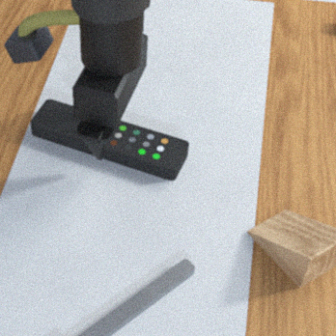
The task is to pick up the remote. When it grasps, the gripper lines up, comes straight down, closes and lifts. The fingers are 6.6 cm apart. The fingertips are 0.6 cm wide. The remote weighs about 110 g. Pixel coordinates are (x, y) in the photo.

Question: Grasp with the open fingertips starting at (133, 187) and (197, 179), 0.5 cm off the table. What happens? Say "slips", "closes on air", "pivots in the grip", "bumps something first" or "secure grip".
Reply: closes on air
